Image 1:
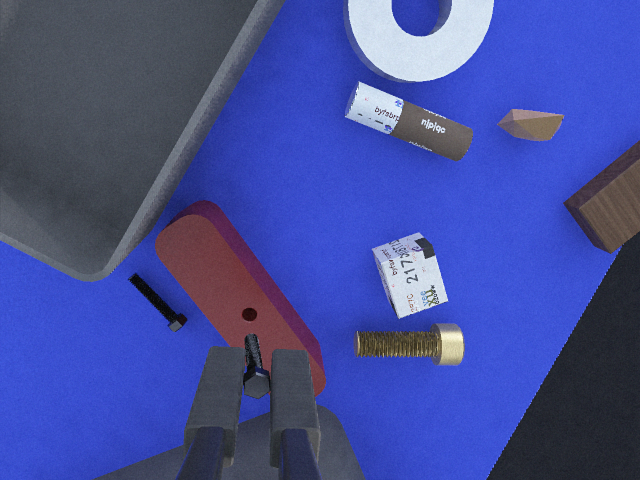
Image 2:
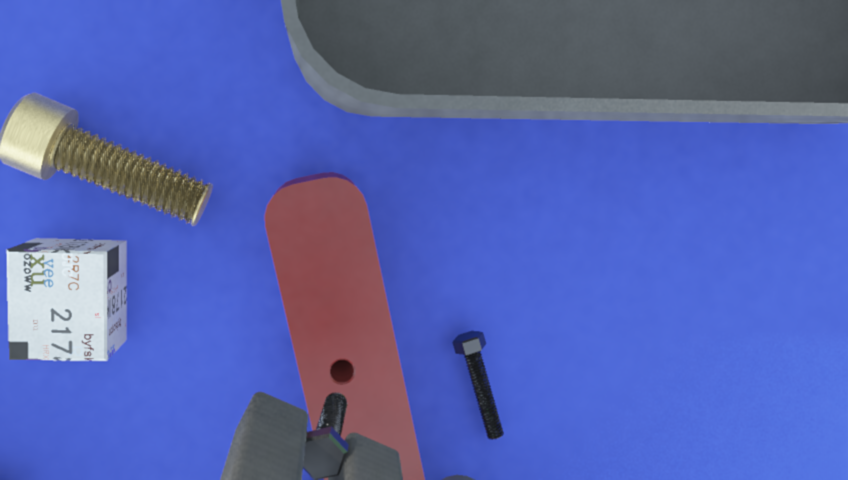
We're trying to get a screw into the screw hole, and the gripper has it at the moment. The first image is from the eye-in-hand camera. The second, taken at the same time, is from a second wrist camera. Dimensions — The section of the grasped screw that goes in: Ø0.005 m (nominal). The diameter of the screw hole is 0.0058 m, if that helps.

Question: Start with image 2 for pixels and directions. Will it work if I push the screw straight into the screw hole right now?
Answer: Not yet. Swing the screw's rear end 6 degrees to the right, pivoting on its tip. Move the screw 0.20 cm to the right. Then push it straight in.
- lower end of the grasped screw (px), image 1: (251, 339)
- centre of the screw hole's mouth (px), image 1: (249, 315)
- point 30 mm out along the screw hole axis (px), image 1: (244, 353)
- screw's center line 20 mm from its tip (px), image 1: (254, 368)
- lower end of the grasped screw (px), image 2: (336, 403)
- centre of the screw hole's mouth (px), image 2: (342, 371)
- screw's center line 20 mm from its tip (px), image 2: (327, 437)
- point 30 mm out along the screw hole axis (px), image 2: (346, 415)
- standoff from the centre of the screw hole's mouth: 2.19 cm
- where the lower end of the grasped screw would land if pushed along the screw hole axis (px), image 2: (333, 372)
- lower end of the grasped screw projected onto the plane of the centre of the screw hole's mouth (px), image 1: (254, 313)
